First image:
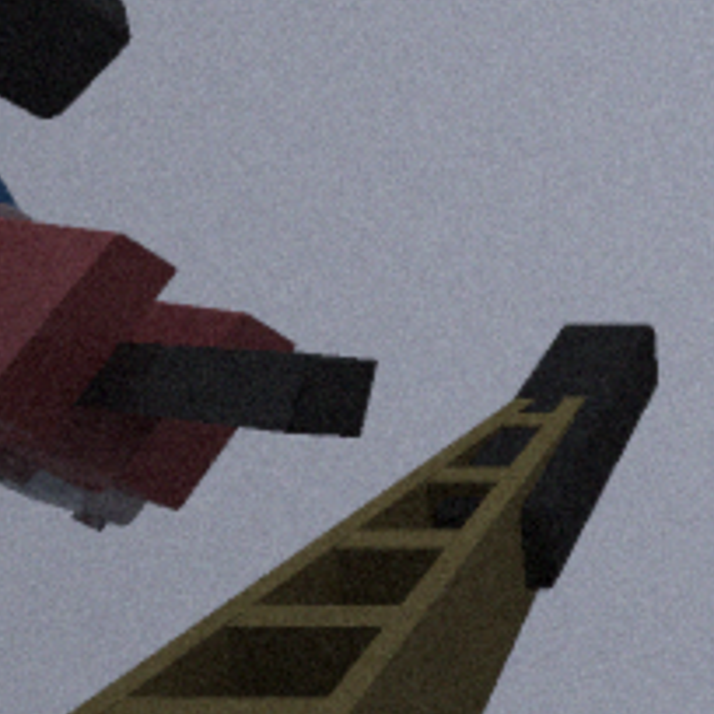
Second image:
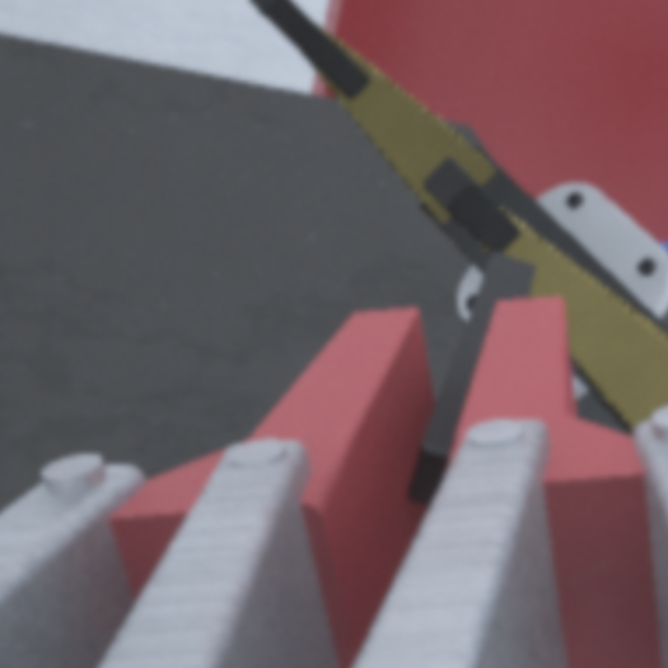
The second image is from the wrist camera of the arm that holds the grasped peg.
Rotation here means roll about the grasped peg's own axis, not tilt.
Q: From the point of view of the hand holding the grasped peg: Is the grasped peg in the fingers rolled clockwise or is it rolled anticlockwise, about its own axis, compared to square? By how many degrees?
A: Clockwise, 23.7°

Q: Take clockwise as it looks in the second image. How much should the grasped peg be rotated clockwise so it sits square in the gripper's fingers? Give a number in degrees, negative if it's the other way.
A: -23.7

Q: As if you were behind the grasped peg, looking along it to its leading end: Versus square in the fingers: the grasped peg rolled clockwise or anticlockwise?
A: Clockwise

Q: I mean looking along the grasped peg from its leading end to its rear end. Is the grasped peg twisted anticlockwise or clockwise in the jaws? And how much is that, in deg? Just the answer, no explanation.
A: Anticlockwise, 23.7°
